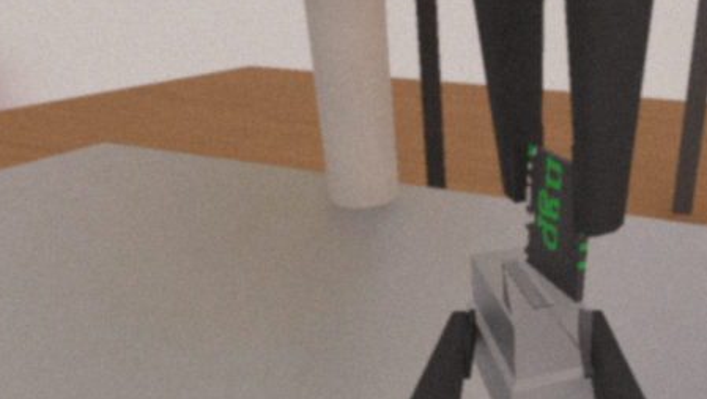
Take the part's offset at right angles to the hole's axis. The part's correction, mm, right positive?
-6.6 mm
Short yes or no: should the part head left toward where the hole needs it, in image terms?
Yes
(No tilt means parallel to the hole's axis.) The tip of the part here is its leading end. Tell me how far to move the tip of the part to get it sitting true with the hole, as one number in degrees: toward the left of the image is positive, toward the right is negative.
-3°
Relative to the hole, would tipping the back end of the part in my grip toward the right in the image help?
No
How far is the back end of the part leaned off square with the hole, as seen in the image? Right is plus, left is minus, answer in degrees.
3°
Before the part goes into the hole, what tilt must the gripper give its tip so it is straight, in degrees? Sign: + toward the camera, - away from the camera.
+2°
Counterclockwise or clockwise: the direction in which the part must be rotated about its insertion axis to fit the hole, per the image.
clockwise
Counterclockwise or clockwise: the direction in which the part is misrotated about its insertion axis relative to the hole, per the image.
counterclockwise
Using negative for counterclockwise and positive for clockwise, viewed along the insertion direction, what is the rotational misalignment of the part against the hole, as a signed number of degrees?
-11°
